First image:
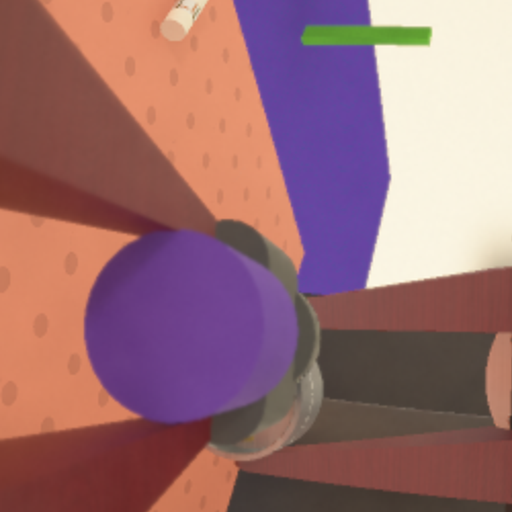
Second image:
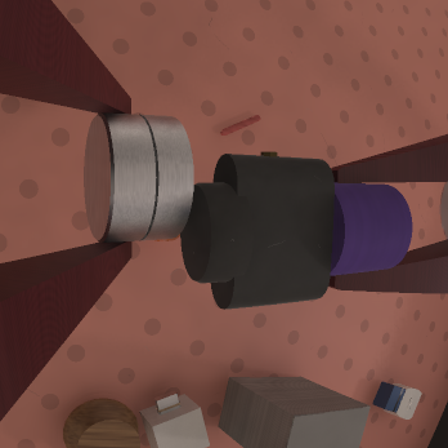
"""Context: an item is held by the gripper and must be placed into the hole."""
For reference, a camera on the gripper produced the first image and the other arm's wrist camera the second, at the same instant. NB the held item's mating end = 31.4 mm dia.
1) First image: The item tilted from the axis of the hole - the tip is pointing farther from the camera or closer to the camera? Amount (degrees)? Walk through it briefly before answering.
If it were straight, the item would be seen about 20° from end-on
It's seen about 12° from end-on
Its tail end leans 20 - 12 = 8° closer to the camera, so its tip points farther from the camera
Final answer: farther, 8°
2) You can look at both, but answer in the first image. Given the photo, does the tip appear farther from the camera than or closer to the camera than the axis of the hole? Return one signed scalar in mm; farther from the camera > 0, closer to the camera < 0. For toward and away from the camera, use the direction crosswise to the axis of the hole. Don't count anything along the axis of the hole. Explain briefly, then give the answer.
The first image: tip at (266, 337), hole at (237, 394)
The second image: tip at (194, 233), hole at (167, 177)
Let g be the gap along the axis, d the offset away from the first image's camera, and s the offset downward in the first image
s ≈ -15.4 mm
In the first image it looks -11.7 mm out along the axis: 0.39 g + 0.92 d + 0.09 s = -11.7
In the second image it looks 8.2 mm out along the axis: 0.93 g - 0.37 d + 0.06 s = 8.2
Solving: g = 4.6 mm, d = -13.2 mm
Final answer: -13.2
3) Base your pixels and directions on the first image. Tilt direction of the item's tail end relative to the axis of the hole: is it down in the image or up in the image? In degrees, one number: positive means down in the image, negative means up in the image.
-1
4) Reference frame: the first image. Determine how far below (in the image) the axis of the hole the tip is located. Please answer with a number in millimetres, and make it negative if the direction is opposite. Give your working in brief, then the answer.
Tip at (266, 337), hole at (237, 394)
Gap along the axis ≈ 4.5 mm
Pushed straight in, it lands at (272, 336)
Its miss has a component of 52.8 px up in the image
Scale that way ≈ 3.42 px/mm
Offset = 52.8 / 3.42 = 15.4 mm
Final answer: -15.4
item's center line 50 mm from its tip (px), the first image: (216, 331)
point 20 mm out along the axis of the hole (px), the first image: (209, 400)
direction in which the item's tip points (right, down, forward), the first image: [0.16, 0.04, 0.99]
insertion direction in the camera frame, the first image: [0.28, 0.01, 0.96]
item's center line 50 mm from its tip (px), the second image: (326, 229)
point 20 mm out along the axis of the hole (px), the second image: (221, 177)
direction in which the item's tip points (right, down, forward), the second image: [-0.96, -0.03, -0.28]
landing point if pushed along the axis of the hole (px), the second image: (180, 233)
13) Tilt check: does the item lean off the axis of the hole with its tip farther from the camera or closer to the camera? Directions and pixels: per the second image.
farther
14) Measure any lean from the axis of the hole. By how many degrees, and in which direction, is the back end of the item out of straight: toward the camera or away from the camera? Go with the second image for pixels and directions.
7°, toward the camera
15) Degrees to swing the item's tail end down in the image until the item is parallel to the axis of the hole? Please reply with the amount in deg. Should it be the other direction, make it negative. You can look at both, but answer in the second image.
-2
